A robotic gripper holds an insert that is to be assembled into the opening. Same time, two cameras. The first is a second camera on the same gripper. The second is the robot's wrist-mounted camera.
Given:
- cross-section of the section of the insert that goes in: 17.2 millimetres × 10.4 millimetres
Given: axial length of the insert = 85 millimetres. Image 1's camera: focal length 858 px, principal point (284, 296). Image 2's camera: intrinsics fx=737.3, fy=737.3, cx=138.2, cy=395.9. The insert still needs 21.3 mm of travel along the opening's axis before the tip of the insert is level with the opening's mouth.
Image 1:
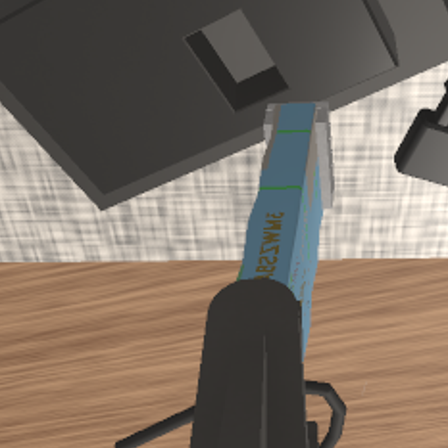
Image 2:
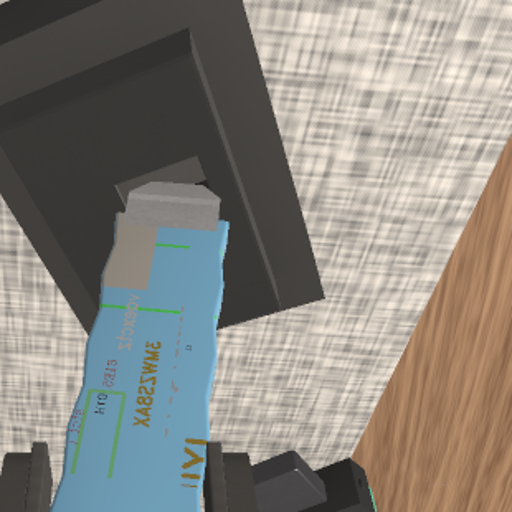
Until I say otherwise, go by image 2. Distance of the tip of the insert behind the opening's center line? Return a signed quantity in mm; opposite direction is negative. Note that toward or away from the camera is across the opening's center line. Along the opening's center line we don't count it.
-13

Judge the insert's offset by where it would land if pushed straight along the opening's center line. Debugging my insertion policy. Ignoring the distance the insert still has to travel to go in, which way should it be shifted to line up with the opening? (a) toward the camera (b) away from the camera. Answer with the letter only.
b

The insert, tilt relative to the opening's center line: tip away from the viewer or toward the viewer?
Toward

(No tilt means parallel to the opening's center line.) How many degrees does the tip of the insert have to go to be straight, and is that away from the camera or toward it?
5°, away from the camera

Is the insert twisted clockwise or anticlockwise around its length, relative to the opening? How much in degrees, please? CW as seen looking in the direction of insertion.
Clockwise, 22°

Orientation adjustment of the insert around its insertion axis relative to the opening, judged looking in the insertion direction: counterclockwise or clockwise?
counterclockwise

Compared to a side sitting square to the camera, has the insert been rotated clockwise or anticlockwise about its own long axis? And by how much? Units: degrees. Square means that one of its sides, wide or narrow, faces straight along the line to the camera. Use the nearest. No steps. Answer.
Anticlockwise, 5°

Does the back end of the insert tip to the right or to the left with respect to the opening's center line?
Left

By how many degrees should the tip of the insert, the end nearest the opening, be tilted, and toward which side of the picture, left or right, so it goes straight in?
8° to the left

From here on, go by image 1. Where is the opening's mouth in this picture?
(237, 63)

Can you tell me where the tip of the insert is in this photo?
(305, 127)

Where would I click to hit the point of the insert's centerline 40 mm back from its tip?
(282, 262)

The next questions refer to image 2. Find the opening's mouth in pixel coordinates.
(166, 194)

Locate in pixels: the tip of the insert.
(177, 195)

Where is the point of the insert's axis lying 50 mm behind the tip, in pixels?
(146, 392)

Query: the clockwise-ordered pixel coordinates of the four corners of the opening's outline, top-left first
(116, 185), (197, 156), (214, 202), (137, 229)

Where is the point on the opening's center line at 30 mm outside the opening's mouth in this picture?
(169, 275)

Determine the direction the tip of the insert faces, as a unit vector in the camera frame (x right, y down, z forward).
[0.13, -0.79, 0.60]

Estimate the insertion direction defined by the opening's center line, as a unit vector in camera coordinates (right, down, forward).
[0.00, -0.74, 0.67]

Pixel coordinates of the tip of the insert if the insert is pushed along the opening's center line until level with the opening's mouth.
(173, 141)

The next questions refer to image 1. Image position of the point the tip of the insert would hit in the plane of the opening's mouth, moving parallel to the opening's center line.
(303, 63)

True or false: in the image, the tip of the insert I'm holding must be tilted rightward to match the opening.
False

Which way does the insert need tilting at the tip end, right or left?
Left
